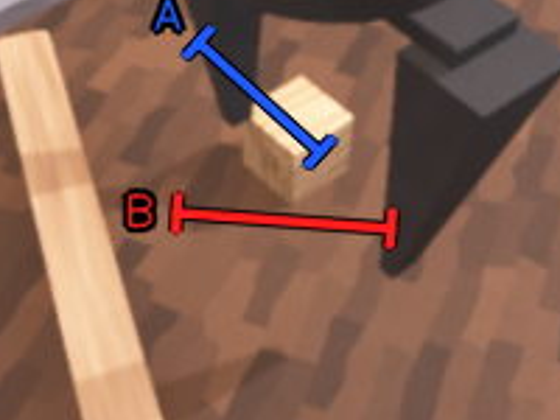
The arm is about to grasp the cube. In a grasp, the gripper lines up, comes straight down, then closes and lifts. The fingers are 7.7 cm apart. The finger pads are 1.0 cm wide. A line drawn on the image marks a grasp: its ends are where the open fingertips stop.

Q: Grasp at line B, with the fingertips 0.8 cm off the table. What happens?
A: The fingers miss it, and close on air.
